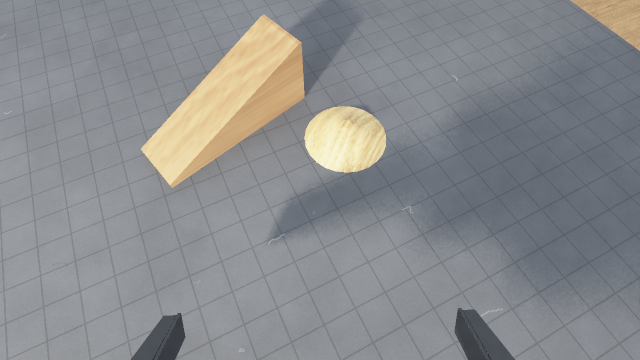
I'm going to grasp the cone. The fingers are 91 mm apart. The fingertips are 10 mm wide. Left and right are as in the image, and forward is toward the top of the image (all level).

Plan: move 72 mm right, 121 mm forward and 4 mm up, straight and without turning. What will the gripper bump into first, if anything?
Nothing
